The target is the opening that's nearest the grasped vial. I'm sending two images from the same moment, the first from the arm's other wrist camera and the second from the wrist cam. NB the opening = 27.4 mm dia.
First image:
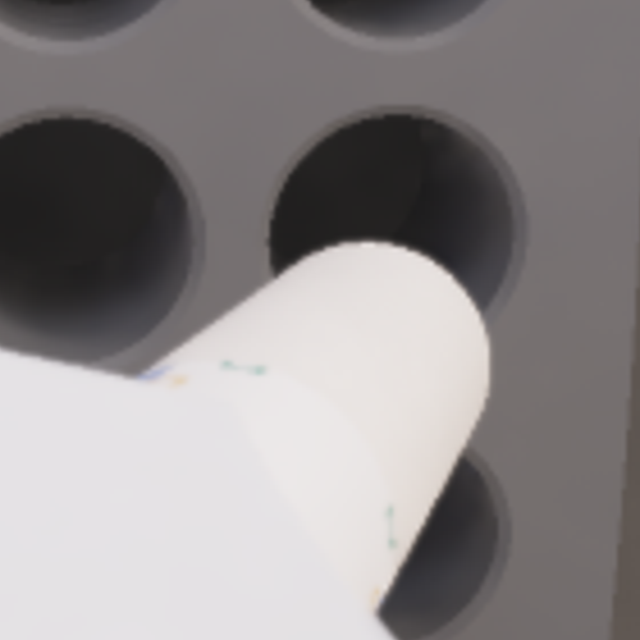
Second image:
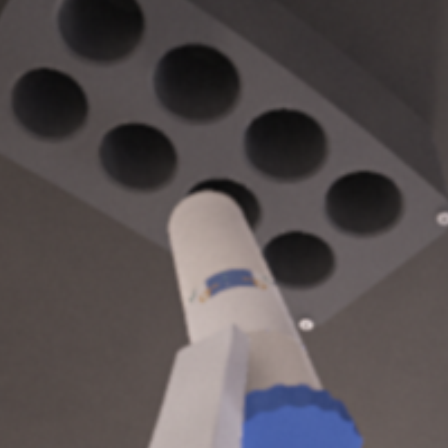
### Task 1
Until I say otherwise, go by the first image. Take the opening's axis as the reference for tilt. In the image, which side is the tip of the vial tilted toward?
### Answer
Right

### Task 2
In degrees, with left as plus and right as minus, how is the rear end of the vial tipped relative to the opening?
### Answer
+21°

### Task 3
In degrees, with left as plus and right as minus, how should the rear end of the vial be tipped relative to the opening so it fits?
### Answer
-21°

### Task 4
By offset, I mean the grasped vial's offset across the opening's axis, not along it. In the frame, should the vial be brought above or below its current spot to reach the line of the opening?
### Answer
Above

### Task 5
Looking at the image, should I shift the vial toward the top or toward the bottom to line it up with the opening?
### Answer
Shift it toward the top of the image.

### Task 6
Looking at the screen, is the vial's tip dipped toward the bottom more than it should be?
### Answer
Yes

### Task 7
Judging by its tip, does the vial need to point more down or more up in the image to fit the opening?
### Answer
up

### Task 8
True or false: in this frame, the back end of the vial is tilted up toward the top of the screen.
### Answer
True

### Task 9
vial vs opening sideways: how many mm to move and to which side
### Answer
6.4 mm, right

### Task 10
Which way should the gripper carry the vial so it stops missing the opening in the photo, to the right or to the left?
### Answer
It should carry it to the right.

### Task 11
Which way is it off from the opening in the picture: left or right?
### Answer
Left
